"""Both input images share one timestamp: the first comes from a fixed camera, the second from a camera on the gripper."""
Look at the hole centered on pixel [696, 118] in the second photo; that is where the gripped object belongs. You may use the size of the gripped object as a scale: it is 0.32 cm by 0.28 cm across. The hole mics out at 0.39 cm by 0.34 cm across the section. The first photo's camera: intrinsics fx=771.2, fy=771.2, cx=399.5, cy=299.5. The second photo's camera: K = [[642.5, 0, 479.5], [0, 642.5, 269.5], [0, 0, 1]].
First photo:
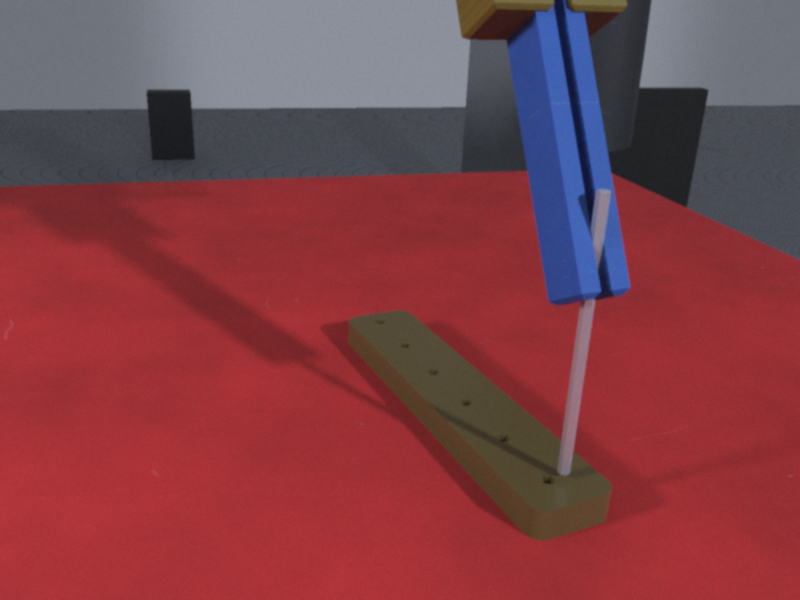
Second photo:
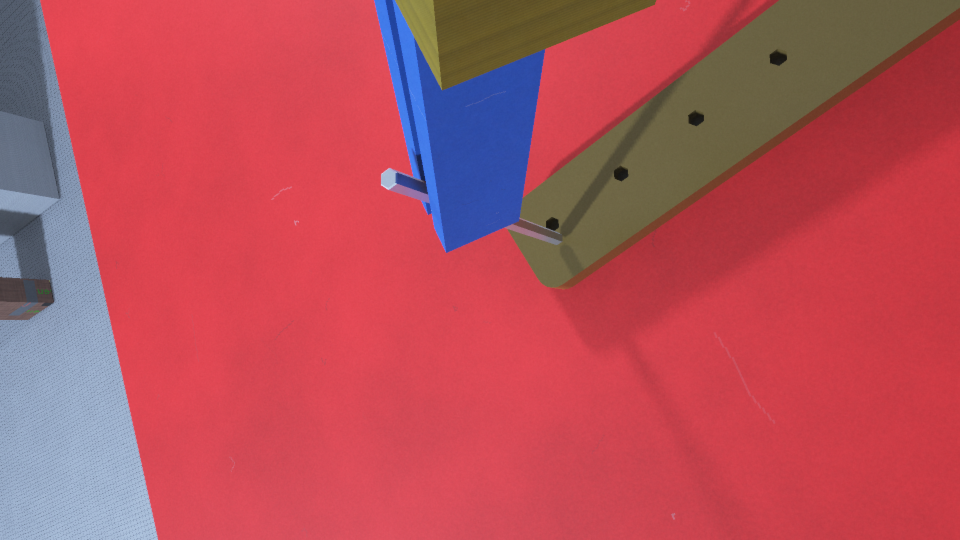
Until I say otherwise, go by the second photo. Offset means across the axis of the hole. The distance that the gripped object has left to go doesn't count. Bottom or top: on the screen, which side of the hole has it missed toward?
bottom
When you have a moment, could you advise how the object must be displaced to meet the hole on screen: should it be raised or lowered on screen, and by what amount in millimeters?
Raised, 26.1 mm
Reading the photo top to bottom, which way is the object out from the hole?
Toward the bottom
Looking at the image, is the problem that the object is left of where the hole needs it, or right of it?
It's left of it.
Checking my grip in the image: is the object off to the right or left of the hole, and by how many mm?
Left, 33.2 mm
